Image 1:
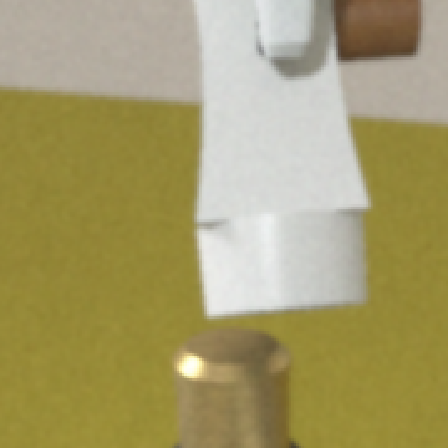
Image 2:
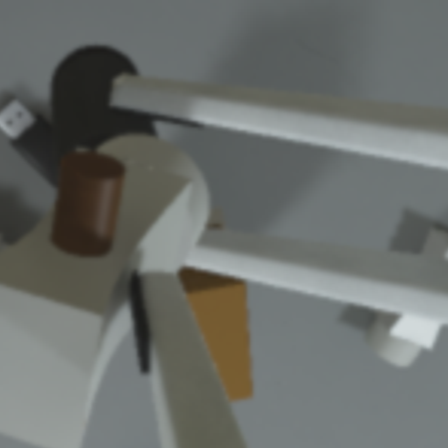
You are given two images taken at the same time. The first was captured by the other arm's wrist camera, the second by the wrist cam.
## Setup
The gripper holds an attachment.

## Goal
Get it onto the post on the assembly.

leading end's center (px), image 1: (287, 310)
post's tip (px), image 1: (231, 345)
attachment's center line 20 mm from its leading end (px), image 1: (275, 174)
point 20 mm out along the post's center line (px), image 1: (226, 219)
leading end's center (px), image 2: (143, 198)
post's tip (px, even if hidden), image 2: (120, 225)
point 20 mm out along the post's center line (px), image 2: (128, 271)
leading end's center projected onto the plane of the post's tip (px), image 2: (140, 185)
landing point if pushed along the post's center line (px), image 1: (286, 349)
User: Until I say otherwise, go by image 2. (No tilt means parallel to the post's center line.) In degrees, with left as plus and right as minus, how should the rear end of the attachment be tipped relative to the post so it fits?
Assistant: -21°
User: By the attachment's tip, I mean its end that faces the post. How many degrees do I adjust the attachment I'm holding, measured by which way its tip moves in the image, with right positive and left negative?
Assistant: -21°
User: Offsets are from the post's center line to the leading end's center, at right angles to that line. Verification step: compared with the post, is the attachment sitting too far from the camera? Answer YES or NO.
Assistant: NO
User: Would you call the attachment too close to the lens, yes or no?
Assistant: Yes
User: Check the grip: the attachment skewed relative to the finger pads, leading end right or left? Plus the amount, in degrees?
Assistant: 22° right
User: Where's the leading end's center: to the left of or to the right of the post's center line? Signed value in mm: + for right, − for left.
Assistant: 5.5
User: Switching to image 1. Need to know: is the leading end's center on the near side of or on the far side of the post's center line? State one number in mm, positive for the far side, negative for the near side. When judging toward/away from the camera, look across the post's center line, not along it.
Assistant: -2.1
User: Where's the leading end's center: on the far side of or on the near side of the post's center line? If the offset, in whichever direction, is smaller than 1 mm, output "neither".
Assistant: near side
